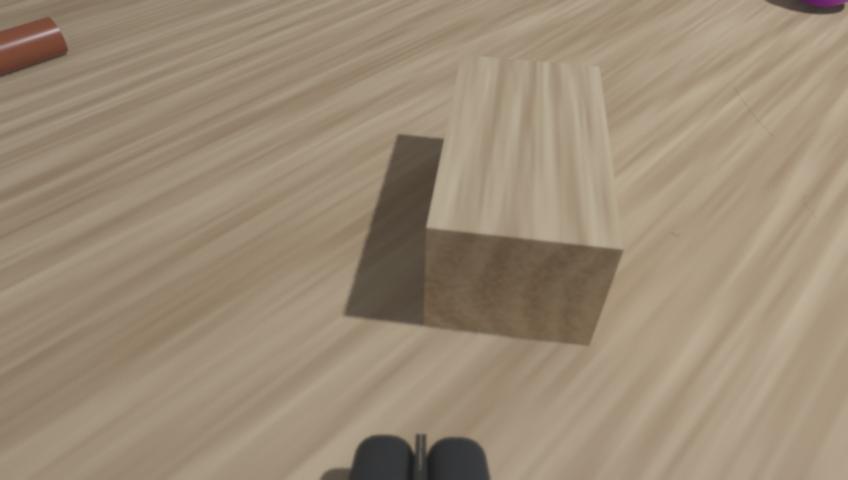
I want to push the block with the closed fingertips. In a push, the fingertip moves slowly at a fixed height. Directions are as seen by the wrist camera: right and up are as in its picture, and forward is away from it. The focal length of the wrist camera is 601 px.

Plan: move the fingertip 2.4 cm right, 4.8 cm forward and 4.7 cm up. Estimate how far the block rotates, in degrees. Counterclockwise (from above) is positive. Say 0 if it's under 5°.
0

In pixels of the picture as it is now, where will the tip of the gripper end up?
(501, 241)

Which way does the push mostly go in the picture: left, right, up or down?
up

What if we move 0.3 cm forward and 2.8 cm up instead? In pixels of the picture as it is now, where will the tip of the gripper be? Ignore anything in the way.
(420, 325)
